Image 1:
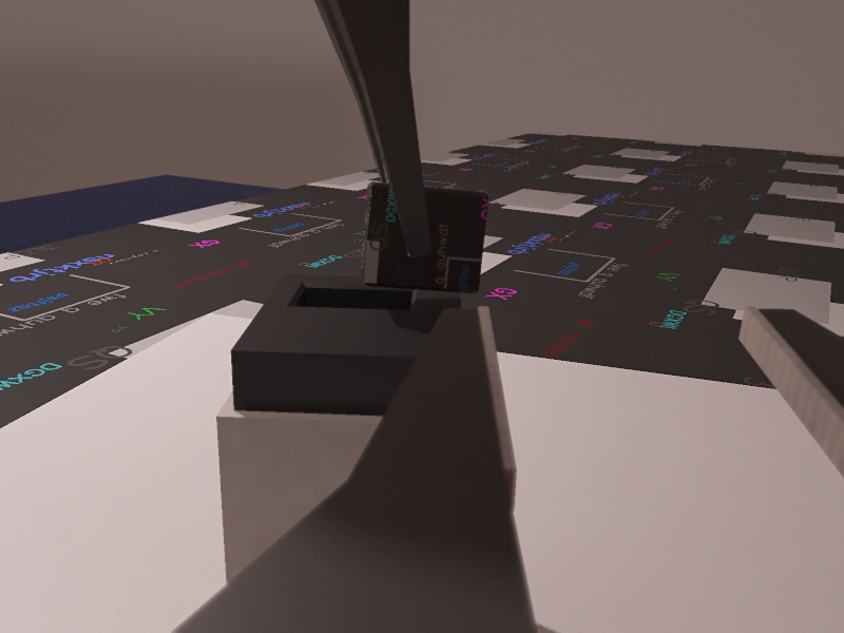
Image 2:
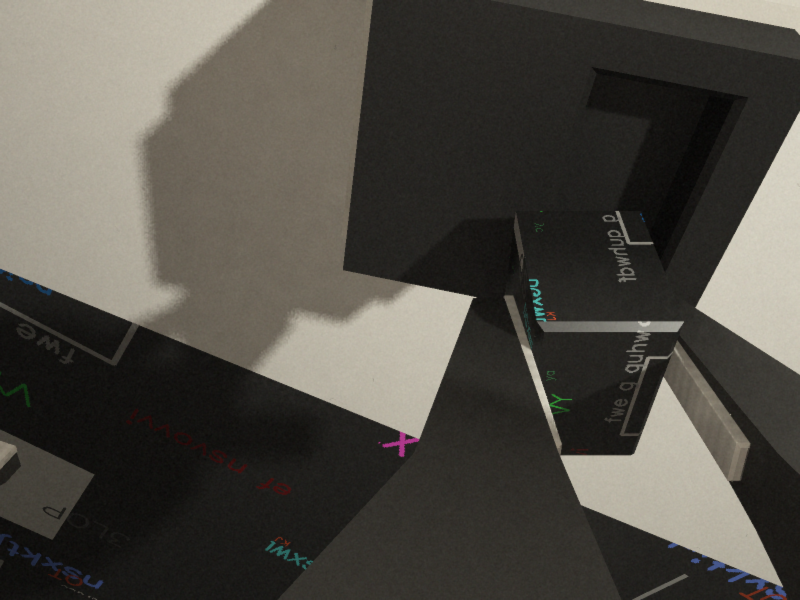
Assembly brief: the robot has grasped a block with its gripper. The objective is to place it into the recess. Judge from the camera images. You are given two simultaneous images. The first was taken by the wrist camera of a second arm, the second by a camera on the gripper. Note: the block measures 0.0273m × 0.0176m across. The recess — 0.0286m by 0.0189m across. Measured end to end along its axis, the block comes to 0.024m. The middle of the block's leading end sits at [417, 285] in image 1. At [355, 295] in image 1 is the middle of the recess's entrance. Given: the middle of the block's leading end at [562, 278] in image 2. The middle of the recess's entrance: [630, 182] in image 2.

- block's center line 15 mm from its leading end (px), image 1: [422, 223]
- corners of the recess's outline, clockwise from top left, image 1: [305, 283], [413, 286], [410, 309], [292, 304]
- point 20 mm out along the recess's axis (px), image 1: [355, 218]
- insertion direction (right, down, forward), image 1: [-0.03, 0.95, 0.31]
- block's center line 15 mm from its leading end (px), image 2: [579, 349]
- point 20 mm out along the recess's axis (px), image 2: [646, 260]
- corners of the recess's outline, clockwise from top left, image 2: [597, 76], [736, 103], [658, 271], [541, 247]
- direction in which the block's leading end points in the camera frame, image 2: [0.00, -0.69, 0.73]
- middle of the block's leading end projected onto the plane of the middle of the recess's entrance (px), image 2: [561, 259]
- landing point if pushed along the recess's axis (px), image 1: [416, 304]
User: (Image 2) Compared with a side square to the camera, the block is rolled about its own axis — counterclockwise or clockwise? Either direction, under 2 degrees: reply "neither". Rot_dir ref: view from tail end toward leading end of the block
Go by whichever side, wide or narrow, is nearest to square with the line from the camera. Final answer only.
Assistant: clockwise
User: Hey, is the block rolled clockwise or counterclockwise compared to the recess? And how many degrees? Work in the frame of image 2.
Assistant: 8 degrees counterclockwise
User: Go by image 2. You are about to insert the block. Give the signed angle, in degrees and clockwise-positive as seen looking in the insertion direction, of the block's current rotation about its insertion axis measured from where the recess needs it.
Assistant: -8°
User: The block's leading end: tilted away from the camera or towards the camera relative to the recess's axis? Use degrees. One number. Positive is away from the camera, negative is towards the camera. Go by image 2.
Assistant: -7
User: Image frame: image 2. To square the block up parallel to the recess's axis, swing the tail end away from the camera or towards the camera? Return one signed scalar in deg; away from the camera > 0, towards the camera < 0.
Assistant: -7
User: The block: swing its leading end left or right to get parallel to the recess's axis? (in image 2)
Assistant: right
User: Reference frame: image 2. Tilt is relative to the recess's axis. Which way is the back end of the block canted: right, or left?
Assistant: It's canted right.
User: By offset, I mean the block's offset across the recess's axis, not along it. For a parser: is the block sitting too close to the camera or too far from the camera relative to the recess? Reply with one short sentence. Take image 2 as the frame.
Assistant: It is too far from the camera.
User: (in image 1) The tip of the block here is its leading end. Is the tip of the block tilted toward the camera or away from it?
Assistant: toward
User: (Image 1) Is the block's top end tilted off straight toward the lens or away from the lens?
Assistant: Away from the lens, 9 degrees.
